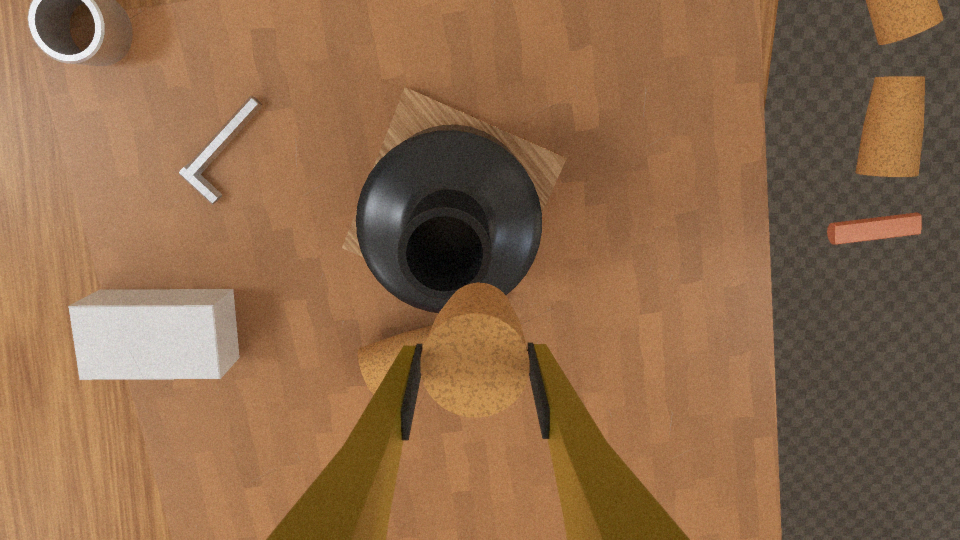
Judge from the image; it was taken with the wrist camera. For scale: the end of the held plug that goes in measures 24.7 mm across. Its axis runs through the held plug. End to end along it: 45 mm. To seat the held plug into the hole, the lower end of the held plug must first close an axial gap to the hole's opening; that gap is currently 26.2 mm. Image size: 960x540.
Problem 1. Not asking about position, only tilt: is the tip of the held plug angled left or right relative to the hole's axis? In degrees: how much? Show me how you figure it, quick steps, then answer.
Tip at (479, 315)
30 mm back along its center line: (476, 346)
If it were straight, that would be at (480, 350)
The difference has a component of 4.2 px left
At about 3.87 px/mm, that's 4.2 / 3.87 = 1.1 mm
Its rear end leans asin(1.1 / 30) = 2° that way, so its tip points right
=> Right, 2 degrees

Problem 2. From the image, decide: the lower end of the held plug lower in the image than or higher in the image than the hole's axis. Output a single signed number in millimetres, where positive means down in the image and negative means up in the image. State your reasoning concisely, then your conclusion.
Tip at (479, 315), hole at (444, 254)
Gap along the axis ≈ 26.2 mm
Pushed straight in, it lands at (478, 291)
Its miss has a component of 37.4 px down in the image
Scale that way ≈ 2.9 px/mm
Offset = 37.4 / 2.9 = 12.9 mm
=> 12.9

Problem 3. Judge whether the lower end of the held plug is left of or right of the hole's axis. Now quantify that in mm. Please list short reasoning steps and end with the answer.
Tip at (479, 315), hole at (444, 254)
Gap along the axis ≈ 26.2 mm
Pushed straight in, it lands at (478, 291)
Its miss has a component of 33.3 px right
Scale that way ≈ 2.99 px/mm
Offset = 33.3 / 2.99 = 11.1 mm
=> Right, 11.1 mm

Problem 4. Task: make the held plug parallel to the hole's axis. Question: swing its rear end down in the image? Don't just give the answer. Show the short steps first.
Tip at (479, 315)
30 mm back along its center line: (476, 346)
If it were straight, that would be at (480, 350)
The difference has a component of 3.2 px up in the image
At about 3.65 px/mm, that's 3.2 / 3.65 = 0.9 mm
Its rear end leans asin(0.9 / 30) = 2° that way, so its tip points down in the image
=> Yes
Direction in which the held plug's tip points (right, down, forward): [0.02, -0.22, 0.98]
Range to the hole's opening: 23.3 cm
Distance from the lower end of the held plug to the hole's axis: 17.0 mm
